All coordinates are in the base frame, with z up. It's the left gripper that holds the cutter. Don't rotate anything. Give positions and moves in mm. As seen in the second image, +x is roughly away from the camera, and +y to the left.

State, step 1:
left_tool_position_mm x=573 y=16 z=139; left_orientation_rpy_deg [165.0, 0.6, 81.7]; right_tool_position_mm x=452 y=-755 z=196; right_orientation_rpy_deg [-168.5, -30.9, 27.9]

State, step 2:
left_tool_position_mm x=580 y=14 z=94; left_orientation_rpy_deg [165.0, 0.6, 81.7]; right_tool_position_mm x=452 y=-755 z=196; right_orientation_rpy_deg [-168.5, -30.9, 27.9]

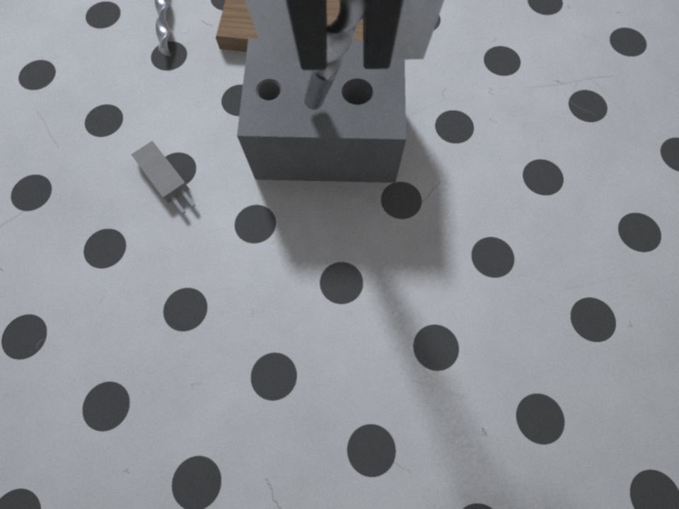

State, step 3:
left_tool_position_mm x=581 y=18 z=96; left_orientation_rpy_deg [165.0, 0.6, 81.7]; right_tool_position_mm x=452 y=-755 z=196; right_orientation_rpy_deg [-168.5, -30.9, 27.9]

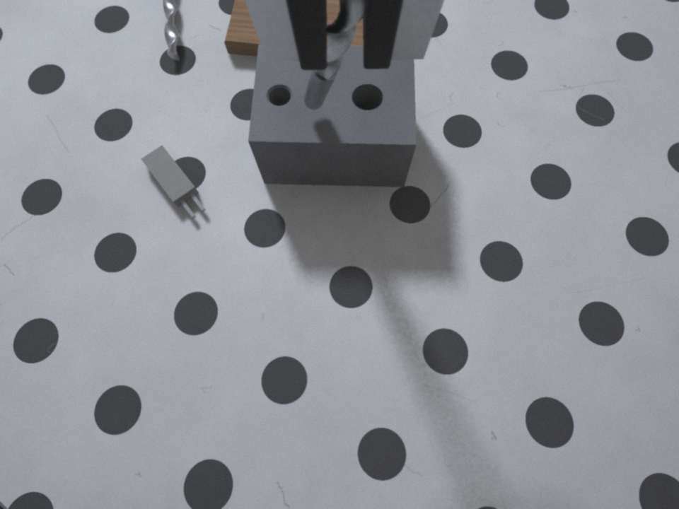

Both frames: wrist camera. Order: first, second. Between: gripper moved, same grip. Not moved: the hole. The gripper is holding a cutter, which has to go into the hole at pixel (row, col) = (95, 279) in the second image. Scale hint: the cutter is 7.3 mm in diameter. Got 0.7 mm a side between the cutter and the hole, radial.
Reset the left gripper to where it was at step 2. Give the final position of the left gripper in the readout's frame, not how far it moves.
x=580 y=14 z=94
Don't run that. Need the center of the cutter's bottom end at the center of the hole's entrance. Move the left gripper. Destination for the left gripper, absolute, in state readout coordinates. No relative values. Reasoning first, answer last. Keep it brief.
Now at x=581 y=18 z=96
Move by x=8 y=13 z=-5
x: 581 + 8 = 589
y: 18 + 13 = 31
z: 96 - 5 = 91
Final answer: x=589 y=31 z=91
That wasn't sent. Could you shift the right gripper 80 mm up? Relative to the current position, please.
x=0 y=0 z=80
